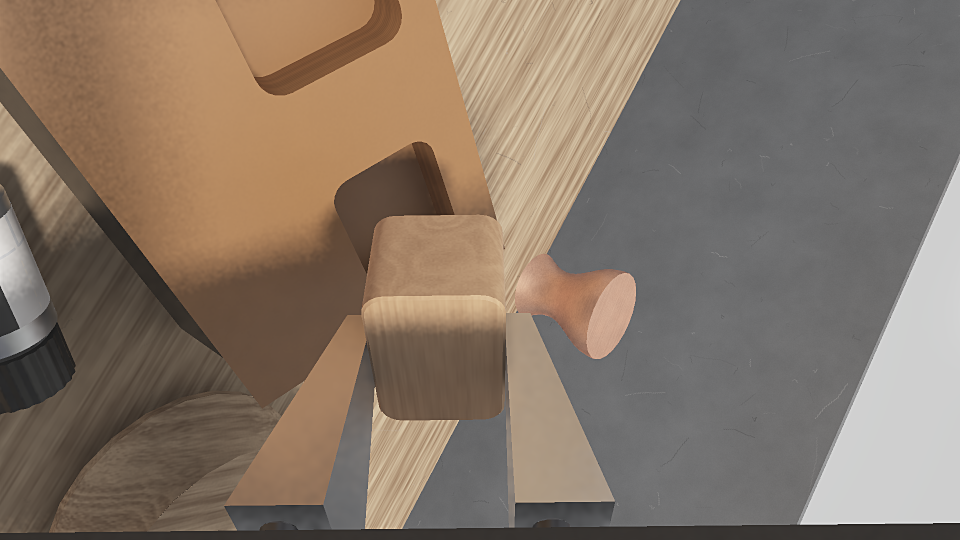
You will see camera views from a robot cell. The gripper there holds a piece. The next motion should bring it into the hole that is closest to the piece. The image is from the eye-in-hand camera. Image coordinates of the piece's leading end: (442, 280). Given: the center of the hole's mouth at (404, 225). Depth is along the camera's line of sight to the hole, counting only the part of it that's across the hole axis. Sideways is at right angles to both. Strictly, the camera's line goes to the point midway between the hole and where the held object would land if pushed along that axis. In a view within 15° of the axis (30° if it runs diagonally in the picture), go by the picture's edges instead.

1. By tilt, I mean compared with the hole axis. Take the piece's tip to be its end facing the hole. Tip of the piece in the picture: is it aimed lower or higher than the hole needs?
higher
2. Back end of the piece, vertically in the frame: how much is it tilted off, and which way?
32°, down
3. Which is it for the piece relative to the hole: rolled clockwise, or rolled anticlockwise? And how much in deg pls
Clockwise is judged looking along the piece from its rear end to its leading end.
12° clockwise
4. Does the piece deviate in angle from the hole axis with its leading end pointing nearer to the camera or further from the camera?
further
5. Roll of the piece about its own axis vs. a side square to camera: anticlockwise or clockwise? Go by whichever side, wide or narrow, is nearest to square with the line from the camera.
anticlockwise
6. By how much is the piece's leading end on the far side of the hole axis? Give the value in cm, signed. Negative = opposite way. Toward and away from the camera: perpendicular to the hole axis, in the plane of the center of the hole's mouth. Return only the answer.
-0.3
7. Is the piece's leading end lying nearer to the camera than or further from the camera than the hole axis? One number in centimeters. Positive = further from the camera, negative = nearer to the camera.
-0.3
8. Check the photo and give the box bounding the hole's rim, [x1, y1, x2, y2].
[327, 133, 467, 307]
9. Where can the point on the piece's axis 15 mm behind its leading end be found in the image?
(439, 334)
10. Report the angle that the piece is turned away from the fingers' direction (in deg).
0
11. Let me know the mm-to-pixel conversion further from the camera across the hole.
3.2
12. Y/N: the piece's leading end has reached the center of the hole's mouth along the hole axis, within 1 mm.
no
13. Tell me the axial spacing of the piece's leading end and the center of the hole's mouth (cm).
2.5
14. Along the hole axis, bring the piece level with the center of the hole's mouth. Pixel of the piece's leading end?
(387, 229)
